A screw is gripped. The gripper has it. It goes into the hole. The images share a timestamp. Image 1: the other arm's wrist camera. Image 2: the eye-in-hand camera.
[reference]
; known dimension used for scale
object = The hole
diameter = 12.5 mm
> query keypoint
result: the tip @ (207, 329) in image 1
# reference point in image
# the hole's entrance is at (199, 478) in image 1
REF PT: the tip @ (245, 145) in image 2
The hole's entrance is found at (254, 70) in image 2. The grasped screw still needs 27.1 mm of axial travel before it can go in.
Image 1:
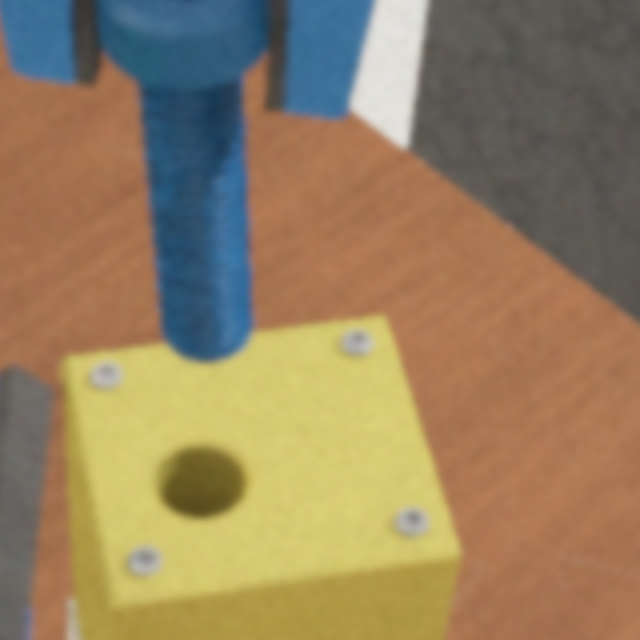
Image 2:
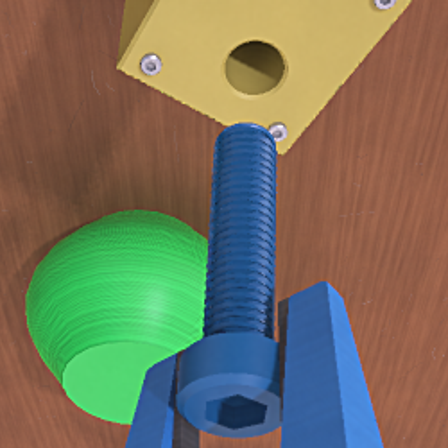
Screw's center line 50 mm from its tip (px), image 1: (186, 30)
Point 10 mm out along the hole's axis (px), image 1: (201, 432)
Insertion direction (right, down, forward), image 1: [-0.05, 0.61, 0.79]
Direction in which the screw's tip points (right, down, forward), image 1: [0.02, 0.59, 0.81]
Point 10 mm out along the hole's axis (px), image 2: (254, 100)
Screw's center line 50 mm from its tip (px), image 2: (237, 365)
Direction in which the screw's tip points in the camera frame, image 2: [0.05, -0.87, 0.49]
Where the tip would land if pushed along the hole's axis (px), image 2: (245, 60)
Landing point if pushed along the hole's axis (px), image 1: (202, 460)
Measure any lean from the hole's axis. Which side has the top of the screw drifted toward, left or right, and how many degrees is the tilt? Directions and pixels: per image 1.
Left, 4°
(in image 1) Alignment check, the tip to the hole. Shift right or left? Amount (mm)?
Left, 0.3 mm
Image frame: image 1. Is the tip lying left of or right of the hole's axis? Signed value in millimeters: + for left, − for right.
-0.3
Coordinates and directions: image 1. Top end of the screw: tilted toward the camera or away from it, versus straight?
Toward
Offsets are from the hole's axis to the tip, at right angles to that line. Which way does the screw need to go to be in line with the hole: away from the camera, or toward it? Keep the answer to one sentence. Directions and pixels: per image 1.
It needs to go toward the camera.
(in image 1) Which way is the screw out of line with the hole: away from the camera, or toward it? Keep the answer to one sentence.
It is out of line away from the camera.
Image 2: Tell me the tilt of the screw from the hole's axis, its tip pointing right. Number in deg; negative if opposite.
2
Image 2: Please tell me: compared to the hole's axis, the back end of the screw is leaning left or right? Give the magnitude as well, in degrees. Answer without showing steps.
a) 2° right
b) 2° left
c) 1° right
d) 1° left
b
